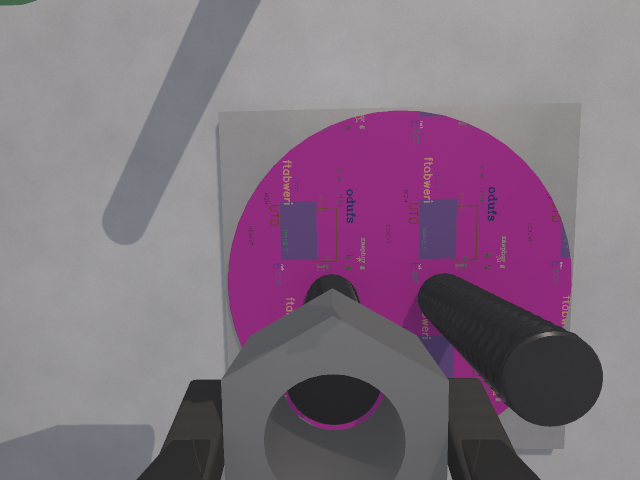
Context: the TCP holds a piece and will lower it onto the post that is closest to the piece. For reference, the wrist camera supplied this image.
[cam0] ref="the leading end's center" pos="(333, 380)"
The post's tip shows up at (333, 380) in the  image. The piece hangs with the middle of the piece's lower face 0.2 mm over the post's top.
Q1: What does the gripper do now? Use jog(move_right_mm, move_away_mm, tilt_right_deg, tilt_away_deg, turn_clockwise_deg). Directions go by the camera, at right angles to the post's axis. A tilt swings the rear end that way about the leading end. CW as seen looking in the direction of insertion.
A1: jog(0.0, 0.0, 0, 0, 0)
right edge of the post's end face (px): (379, 380)
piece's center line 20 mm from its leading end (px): (334, 440)
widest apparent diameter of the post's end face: 92 px
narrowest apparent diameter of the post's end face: 88 px
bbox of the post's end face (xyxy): [287, 336, 379, 423]
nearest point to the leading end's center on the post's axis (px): (333, 381)
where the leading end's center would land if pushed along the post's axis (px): (333, 380)
